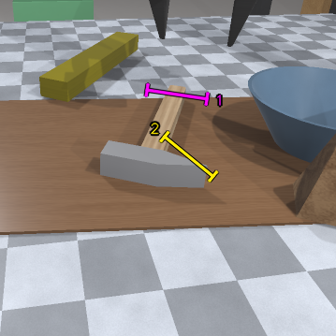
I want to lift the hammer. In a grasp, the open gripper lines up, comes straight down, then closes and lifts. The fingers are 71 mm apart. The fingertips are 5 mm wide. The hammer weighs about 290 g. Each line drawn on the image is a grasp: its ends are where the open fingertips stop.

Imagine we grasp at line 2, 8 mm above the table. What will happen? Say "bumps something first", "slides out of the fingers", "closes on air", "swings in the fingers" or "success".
bumps something first
